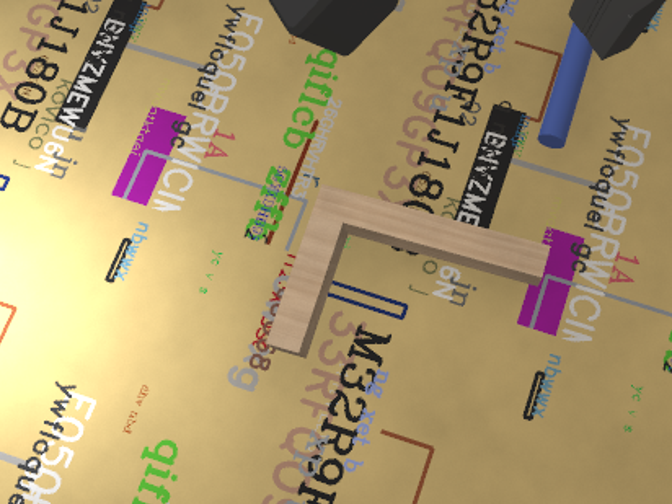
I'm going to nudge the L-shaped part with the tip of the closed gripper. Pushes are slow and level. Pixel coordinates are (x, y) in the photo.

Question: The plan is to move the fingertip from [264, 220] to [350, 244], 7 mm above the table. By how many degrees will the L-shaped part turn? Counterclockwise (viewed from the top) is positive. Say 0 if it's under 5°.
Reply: 0
